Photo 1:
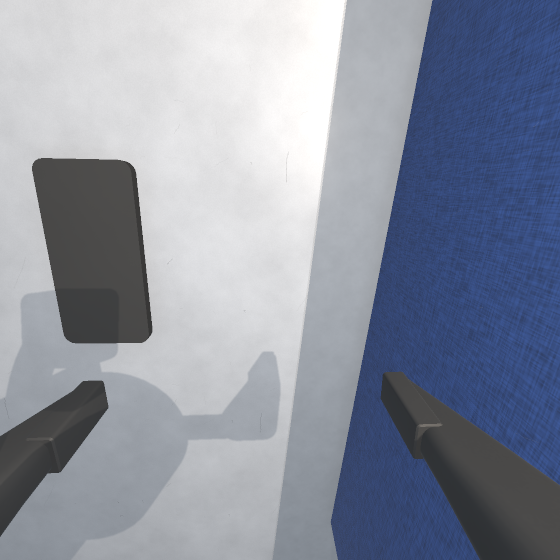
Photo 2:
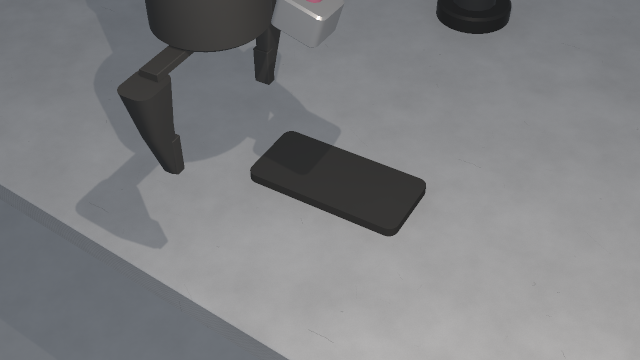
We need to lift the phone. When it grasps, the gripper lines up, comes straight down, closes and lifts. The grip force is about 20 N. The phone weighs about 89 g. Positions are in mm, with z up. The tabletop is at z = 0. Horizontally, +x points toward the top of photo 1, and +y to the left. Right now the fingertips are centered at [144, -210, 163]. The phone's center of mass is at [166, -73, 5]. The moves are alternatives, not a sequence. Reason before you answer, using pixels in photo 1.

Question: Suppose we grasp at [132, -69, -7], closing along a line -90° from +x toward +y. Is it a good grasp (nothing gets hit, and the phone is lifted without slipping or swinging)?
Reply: Open fingertips: [46, 291] and [165, 289]
Their height above the table: -7 mm
Way in: a finger hits the table at [31, 287].
Answer: No

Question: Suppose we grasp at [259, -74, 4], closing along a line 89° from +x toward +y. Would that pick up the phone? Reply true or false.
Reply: Open fingertips: [7, 137] and [149, 140]
Their height above the table: 4 mm
Way in: clear.
Between the pads: nothing. They close 9 mm to the side of it.
Answer: false

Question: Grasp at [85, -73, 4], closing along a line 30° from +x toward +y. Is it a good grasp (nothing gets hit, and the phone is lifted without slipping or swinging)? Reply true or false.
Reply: Open fingertips: [72, 295] and [147, 385]
Their height above the table: 4 mm
Way in: a finger hits the phone at [58, 293].
Answer: false

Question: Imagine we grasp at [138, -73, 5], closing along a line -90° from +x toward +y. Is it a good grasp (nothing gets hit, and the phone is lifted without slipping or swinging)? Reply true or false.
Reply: Open fingertips: [39, 289] and [164, 287]
Their height above the table: 5 mm
Way in: clear.
The fingers overlap it by 5 mm from their tips.
Width at the pads: 75 mm
Once gripped, the pads press on it head-on.
Weight: about 89 g
Center of mass: [98, 257], 28 mm horizontally from the middle of where it's gripped
The pads can hold that.
Answer: true

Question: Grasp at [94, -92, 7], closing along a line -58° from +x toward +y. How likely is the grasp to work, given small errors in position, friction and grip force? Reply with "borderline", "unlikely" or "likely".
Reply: Open fingertips: [84, 363] and [178, 304]
Their height above the table: 7 mm
Way in: clear.
The fingers overlap it by 2 mm from their tips.
They meet a corner or a slope.
That's too steep for friction to hold.
Answer: unlikely

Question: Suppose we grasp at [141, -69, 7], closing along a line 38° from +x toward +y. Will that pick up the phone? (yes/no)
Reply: Open fingertips: [46, 237] and [140, 329]
Their height above the table: 7 mm
Way in: a finger hits the phone at [48, 232].
Answer: no

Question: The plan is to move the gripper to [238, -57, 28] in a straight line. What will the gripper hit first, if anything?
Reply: Path of the gripper's tip: [246, 390] to [41, 165]
Height above the table: 163 mm to 28 mm
Nothing is in the way.
Answer: Nothing
